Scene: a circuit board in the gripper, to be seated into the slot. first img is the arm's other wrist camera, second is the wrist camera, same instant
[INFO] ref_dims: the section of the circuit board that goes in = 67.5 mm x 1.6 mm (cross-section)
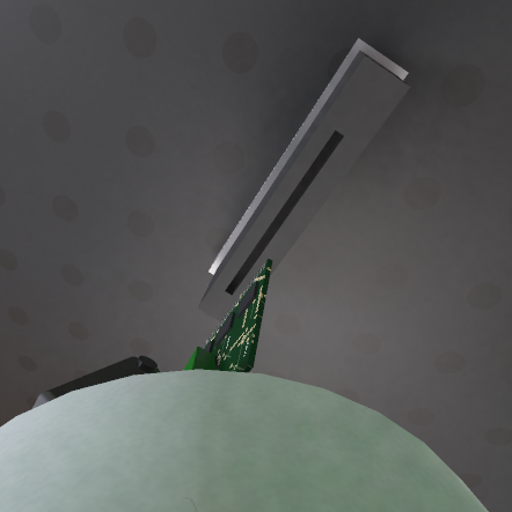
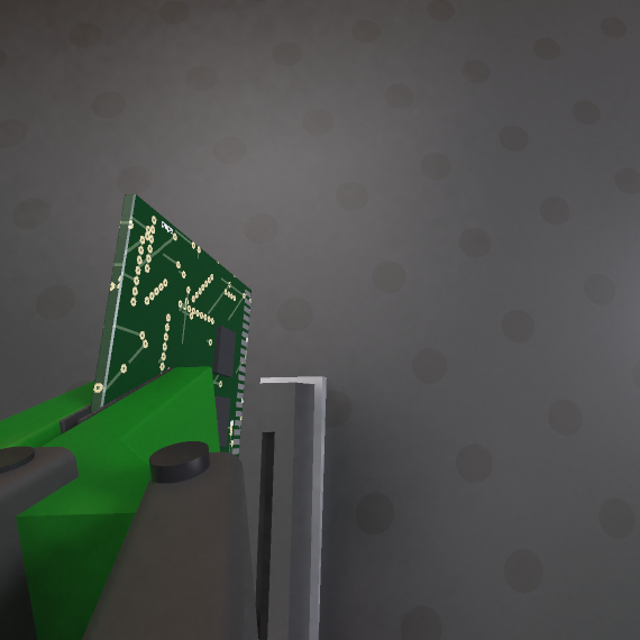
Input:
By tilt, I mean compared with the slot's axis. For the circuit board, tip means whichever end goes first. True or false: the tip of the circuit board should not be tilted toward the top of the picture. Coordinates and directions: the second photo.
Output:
False
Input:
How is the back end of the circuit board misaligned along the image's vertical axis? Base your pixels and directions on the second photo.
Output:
Tilted up
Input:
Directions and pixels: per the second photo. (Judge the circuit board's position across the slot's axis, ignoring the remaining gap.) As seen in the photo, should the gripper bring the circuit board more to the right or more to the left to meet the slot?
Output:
It should bring it more to the right.
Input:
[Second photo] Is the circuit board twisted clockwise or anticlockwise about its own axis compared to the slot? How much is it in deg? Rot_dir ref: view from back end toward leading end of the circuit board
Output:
0.0°
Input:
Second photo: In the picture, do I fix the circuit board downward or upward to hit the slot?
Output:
Fix it downward in the picture.
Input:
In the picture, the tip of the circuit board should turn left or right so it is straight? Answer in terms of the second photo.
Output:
left
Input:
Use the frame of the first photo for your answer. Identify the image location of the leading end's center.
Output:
(219, 327)
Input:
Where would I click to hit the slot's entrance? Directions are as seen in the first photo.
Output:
(278, 221)
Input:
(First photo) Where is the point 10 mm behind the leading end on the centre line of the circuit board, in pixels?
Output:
(213, 346)
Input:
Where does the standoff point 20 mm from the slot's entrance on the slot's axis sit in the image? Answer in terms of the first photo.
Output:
(271, 244)
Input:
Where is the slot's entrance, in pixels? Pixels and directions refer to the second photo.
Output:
(263, 571)
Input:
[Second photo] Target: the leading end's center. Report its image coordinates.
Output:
(237, 433)
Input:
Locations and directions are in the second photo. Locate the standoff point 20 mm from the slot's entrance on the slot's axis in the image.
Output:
(239, 605)
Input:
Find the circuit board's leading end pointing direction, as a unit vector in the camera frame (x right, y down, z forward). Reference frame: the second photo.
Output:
[-0.02, 0.27, 0.96]
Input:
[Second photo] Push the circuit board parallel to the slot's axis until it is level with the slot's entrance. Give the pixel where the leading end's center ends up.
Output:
(262, 426)
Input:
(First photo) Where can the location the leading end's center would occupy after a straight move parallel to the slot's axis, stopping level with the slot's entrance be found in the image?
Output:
(230, 298)
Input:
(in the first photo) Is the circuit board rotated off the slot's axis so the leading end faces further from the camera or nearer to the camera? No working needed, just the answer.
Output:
nearer
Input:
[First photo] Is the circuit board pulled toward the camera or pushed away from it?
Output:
pushed
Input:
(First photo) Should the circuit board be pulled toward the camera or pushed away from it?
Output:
pulled
